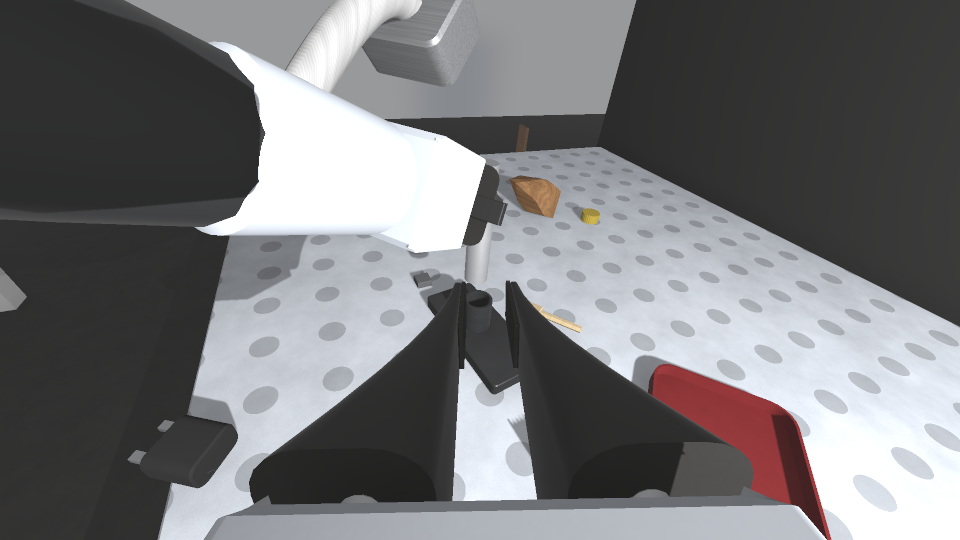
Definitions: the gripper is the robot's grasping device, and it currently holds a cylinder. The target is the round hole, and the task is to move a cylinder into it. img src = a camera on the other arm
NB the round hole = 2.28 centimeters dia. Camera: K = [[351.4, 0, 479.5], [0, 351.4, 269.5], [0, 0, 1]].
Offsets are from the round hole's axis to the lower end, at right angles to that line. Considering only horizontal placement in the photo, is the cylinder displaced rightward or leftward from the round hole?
It's displaced leftward.
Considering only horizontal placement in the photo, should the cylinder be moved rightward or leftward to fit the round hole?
It should be moved rightward.
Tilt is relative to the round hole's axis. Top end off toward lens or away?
away
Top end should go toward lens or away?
toward
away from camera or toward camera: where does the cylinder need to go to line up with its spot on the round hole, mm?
away from camera, 2 mm
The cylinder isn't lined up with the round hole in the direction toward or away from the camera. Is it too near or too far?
Too near
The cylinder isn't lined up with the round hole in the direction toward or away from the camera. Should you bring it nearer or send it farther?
Farther
